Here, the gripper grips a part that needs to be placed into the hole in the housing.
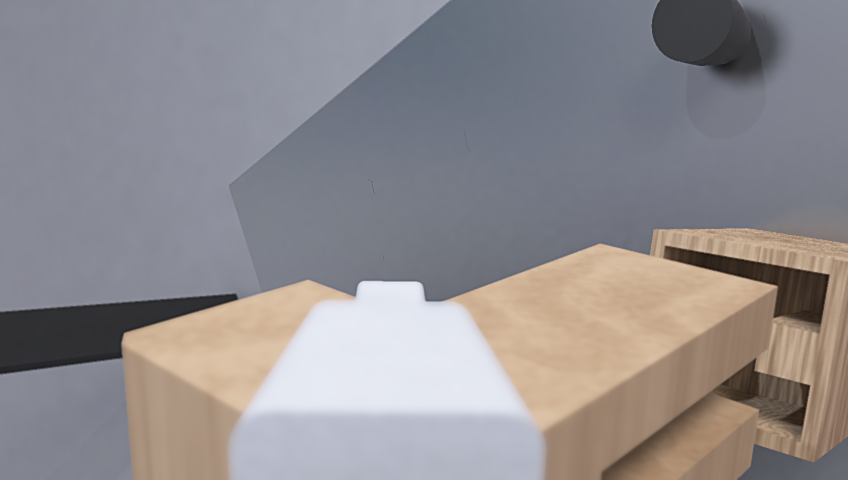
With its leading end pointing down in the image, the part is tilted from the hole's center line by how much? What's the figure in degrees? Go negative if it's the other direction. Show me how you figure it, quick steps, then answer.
Leading end at [672, 350]
30 mm back along its center line: [600, 394]
If it were straight, that would be at [608, 368]
The difference has a component of 23.0 px down in the image
At about 5.3 px/mm, that's 23.0 / 5.3 = 4.3 mm
Its tail end leans asin(4.3 / 30) = 8° that way, so its leading end points up in the image
Answer: -8
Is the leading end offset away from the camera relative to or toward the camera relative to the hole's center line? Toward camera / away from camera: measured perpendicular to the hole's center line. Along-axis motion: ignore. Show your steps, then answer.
Leading end at [672, 350], hole at [729, 339]
Gap along the axis ≈ 36.5 mm
Pushed straight in, it lands at [731, 334]
Its miss has a component of 3.7 px toward the camera
Scale that way ≈ 3.86 px/mm
Offset = 3.7 / 3.86 = 1.0 mm
Answer: toward
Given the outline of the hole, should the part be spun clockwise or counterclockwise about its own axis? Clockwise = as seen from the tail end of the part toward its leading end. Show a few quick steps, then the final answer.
Across its leading end, its midline runs from [592, 325] to [763, 379]
Matched to the hole, that would run from [592, 329] to [764, 375]
So it's rolled about 2° clockwise
Answer: counterclockwise
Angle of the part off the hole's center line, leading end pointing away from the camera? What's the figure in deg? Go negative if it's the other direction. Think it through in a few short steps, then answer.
Leading end at [672, 350]
30 mm back along its center line: [600, 394]
If it were straight, that would be at [608, 368]
The difference has a component of 16.7 px away from the camera
At about 4.57 px/mm, that's 16.7 / 4.57 = 3.7 mm
Its tail end leans asin(3.7 / 30) = 7° that way, so its leading end points toward the camera
Answer: -7
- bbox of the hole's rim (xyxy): [644, 245, 826, 442]
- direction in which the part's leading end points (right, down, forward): [0.68, -0.19, 0.71]
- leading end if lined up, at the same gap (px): [670, 356]
